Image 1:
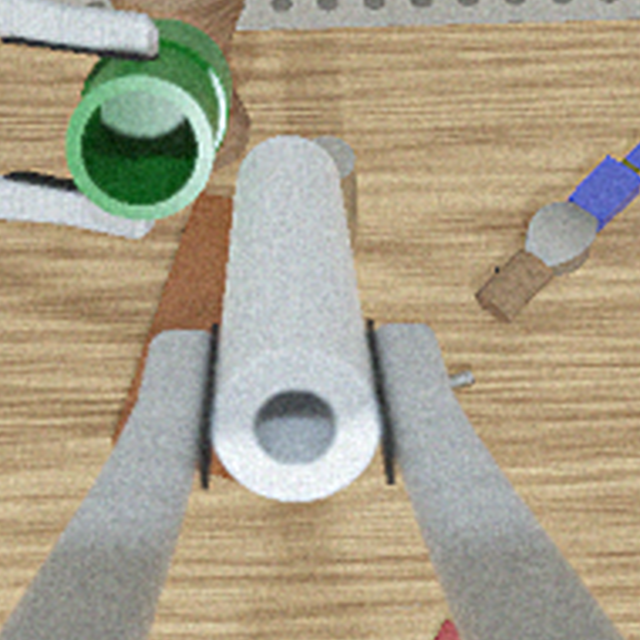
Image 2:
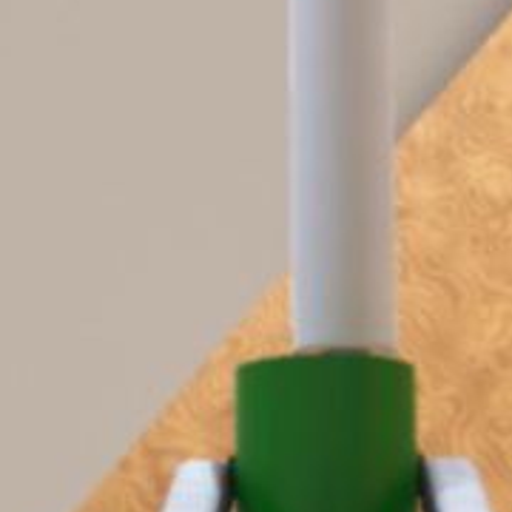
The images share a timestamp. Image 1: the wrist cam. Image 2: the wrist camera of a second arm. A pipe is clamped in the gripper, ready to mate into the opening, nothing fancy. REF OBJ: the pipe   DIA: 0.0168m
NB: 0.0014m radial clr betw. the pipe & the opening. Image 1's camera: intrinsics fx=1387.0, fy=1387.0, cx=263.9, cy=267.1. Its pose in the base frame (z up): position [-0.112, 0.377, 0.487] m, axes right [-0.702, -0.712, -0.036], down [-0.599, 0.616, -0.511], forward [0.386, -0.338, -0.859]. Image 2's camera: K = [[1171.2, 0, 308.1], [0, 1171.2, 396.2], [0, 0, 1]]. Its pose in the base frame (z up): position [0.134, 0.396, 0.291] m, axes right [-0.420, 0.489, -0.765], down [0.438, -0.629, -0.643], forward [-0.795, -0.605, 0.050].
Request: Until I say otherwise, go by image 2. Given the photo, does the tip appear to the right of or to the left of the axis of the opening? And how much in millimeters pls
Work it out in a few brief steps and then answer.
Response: Tip at (345, 352), opening at (325, 370)
Gap along the axis ≈ 7.4 mm
Pushed straight in, it lands at (345, 398)
Its miss has a component of 20.3 px right
Scale that way ≈ 6.79 px/mm
Offset = 20.3 / 6.79 = 3.0 mm
=> 3.0 mm right

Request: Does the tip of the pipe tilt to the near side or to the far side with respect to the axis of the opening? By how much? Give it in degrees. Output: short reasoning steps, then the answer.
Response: Tip at (345, 352)
50 mm back along its center line: (341, 55)
If it were straight, that would be at (341, 55)
The difference has a component of 0.0 px to the far side
At about 2.68 px/mm, that's 0.0 / 2.68 = 0.0 mm
Its tail end leans asin(0.0 / 50) = 0° that way
=> 0°

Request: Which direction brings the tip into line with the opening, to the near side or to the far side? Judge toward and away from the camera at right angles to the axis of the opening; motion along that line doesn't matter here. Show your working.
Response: Image 2: tip at (345, 352), opening at (325, 370)
Image 1: tip at (287, 186), opening at (139, 149)
Let g be the gap along the axis, d the offset away from image 2's camera, and s the offset to the right in image 2
s ≈ 3.0 mm
In image 2 it looks 2.9 mm out along the axis: 0.98 g - 0.18 d = 2.9
In image 1 it looks 24.4 mm across the axis (right is positive): 0.95 d + 0.33 s = 24.4
Solving: g = 7.5 mm, d = 24.6 mm
=> Near side

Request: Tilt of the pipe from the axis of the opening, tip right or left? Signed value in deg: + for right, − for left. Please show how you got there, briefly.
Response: Tip at (345, 352)
50 mm back along its center line: (341, 55)
If it were straight, that would be at (341, 55)
The difference has a component of 0.0 px right
At about 6.05 px/mm, that's 0.0 / 6.05 = 0.0 mm
Its tail end leans asin(0.0 / 50) = 0° that way
=> 0

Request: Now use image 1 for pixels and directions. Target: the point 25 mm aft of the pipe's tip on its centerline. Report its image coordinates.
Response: (289, 232)

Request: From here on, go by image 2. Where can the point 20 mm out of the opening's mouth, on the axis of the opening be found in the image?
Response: (323, 229)

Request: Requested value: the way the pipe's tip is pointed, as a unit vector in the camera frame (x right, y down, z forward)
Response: [0.01, 0.99, -0.16]

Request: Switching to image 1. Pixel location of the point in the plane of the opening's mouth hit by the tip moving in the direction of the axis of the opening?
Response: (287, 174)
